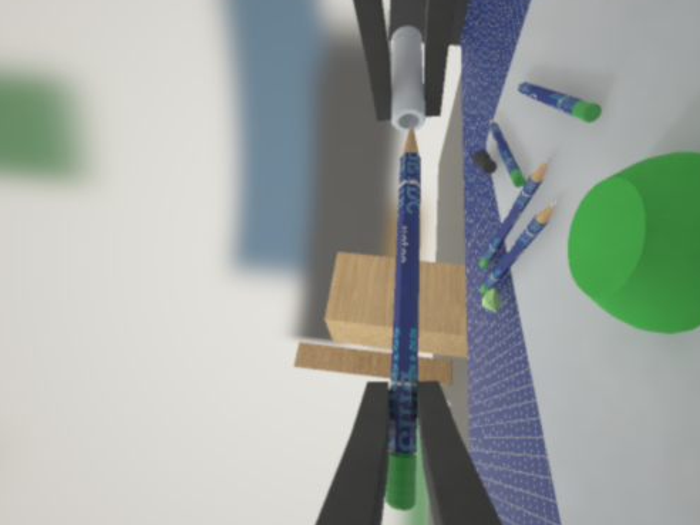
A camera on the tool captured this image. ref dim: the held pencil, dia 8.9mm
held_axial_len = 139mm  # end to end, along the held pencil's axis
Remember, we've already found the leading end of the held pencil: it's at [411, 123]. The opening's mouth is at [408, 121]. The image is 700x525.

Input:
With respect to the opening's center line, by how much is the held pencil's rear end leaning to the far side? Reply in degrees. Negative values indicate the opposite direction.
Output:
-2.7
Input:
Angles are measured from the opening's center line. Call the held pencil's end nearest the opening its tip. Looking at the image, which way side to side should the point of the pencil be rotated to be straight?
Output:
Left
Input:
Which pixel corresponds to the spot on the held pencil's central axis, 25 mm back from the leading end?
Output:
[410, 171]
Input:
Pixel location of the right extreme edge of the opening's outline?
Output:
[419, 120]
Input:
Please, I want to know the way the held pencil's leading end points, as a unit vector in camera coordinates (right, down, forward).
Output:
[0.06, -0.93, 0.36]
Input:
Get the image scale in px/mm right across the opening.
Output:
2.3
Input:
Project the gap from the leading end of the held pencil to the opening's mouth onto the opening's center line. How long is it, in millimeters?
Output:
2 mm
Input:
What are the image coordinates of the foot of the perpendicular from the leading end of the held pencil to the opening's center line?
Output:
[408, 125]
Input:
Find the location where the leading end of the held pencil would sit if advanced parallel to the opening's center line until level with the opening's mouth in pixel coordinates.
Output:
[411, 119]
